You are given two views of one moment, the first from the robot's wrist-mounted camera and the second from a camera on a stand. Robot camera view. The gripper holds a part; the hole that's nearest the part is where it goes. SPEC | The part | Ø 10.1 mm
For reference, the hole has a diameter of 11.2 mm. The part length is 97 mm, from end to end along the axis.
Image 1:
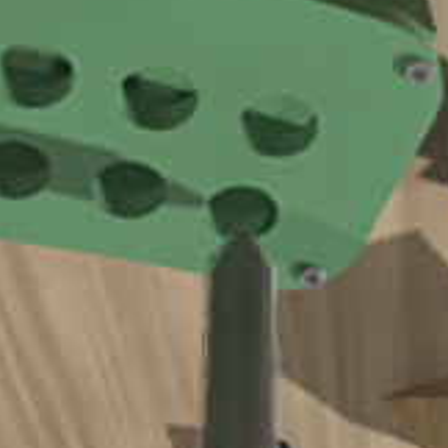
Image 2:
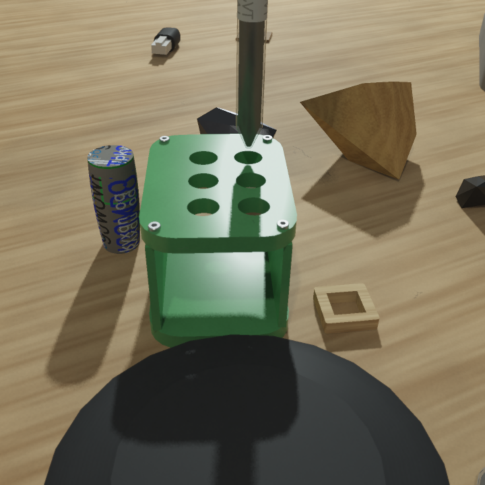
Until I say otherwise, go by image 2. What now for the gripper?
It's lined up and straight, so push it straight in.

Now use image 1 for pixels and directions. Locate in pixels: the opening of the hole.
(241, 213)

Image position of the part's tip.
(241, 231)

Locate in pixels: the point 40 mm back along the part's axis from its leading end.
(237, 435)

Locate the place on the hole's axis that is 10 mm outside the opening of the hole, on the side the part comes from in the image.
(241, 256)

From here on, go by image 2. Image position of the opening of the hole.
(248, 157)

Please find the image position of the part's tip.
(248, 147)

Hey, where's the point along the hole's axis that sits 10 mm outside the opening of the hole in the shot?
(248, 133)

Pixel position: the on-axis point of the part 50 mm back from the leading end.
(252, 13)

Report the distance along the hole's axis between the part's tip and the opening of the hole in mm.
4.2 mm

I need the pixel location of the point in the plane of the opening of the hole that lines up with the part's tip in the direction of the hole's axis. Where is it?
(248, 157)

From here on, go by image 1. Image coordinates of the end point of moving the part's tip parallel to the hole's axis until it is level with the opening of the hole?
(241, 214)
